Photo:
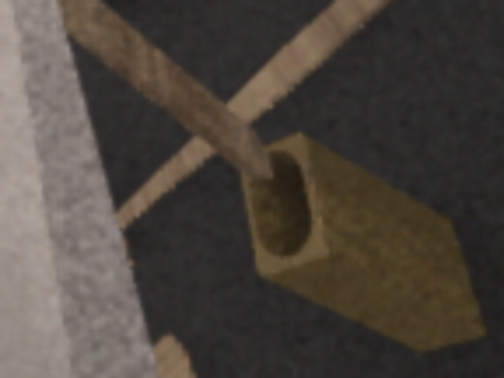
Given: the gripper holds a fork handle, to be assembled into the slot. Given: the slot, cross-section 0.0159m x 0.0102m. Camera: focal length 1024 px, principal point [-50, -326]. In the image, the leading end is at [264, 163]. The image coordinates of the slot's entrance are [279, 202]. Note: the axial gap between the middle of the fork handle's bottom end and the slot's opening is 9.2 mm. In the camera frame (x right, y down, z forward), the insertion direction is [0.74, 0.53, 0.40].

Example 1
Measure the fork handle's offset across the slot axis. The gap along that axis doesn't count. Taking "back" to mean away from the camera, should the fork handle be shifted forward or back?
back
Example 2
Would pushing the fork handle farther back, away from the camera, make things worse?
No
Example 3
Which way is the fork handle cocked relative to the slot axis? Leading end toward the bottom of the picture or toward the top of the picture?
Down
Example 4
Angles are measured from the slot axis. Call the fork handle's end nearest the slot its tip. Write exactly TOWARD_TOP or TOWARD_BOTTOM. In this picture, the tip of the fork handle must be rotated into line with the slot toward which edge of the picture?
TOWARD_TOP
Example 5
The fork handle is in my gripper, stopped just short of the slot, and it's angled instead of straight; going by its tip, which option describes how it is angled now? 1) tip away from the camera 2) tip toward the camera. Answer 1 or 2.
1
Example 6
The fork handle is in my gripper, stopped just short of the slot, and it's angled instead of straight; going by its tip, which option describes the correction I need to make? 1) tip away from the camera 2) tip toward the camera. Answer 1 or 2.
2
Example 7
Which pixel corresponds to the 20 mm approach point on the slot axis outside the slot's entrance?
[196, 158]
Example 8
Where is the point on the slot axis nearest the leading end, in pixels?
[242, 182]
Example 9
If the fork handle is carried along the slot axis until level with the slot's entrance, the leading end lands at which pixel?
[301, 183]
